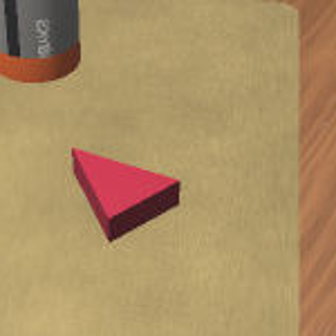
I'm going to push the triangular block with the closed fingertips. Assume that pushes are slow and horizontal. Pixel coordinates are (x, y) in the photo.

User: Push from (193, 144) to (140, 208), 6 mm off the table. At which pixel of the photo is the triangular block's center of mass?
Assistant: (119, 193)

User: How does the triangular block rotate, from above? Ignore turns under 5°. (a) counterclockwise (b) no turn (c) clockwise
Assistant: c
